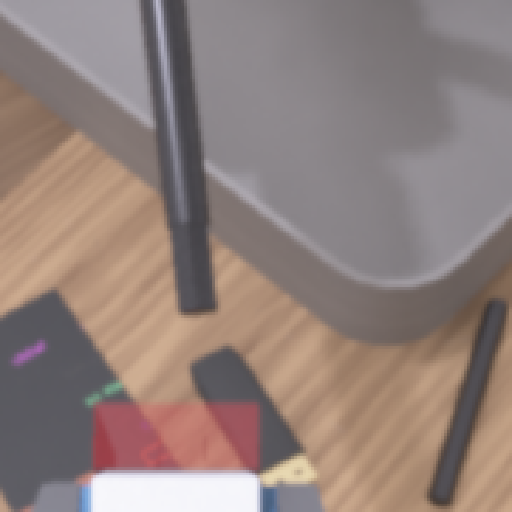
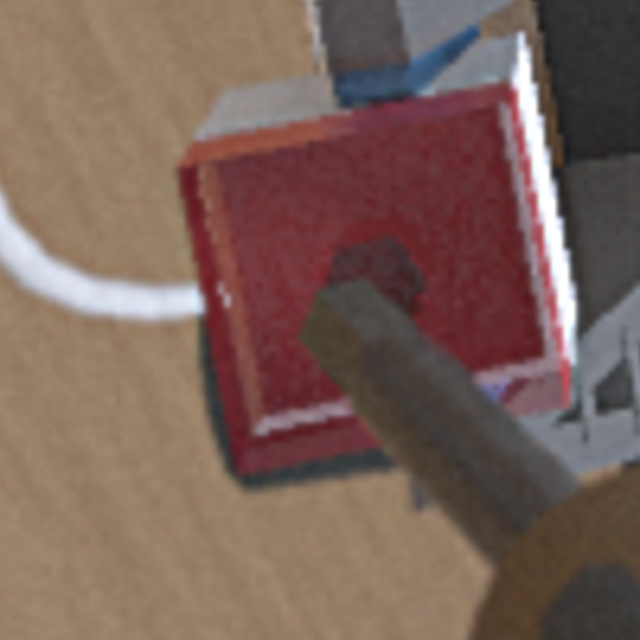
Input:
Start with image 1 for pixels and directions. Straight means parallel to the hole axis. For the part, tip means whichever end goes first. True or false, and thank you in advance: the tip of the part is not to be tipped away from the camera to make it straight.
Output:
True
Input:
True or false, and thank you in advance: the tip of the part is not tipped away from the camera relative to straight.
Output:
False
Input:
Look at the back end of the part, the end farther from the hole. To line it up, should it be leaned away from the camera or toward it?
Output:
Away
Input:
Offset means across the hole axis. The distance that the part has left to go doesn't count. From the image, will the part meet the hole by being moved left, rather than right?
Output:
Yes
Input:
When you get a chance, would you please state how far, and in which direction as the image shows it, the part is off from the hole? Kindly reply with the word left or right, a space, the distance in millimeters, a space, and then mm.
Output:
right 1.7 mm
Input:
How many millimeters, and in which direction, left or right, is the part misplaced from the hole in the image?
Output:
1.7 mm, right
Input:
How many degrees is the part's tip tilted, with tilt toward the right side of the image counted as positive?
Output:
8°
